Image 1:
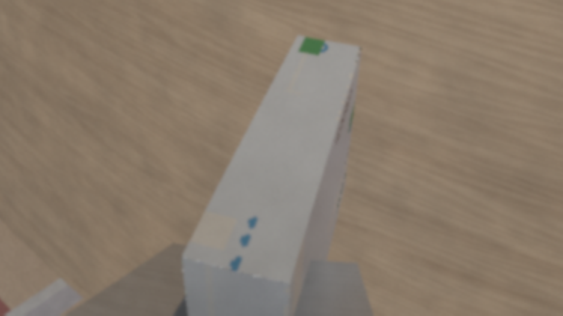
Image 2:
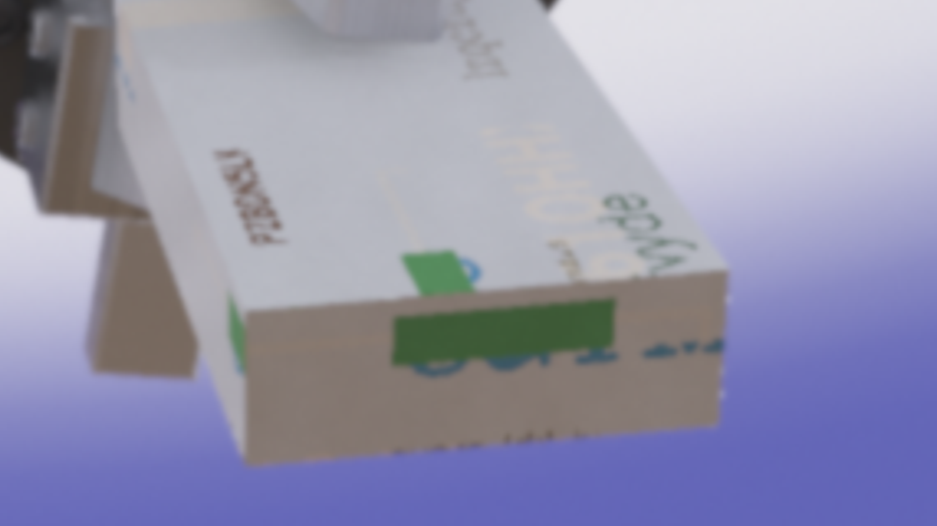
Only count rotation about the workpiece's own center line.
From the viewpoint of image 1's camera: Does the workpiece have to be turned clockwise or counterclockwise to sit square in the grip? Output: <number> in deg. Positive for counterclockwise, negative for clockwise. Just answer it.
10
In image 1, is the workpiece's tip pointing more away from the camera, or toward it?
Away
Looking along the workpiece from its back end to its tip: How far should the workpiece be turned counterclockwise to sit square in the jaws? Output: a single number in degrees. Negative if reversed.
10
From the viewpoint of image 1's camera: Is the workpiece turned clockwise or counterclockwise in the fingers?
Clockwise
